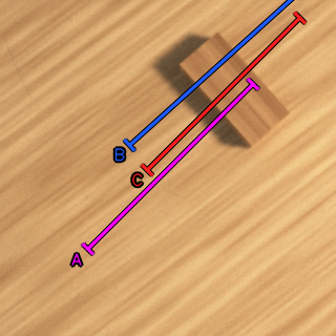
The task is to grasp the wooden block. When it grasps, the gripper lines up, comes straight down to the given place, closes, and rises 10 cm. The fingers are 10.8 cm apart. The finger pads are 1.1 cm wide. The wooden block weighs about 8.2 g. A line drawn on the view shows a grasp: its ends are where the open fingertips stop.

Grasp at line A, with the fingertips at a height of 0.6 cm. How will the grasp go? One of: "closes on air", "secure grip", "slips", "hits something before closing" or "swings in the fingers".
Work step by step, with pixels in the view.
Open fingertips: (87, 249) and (253, 84)
Way in: a finger hits the wooden block at (261, 88).
Answer: hits something before closing
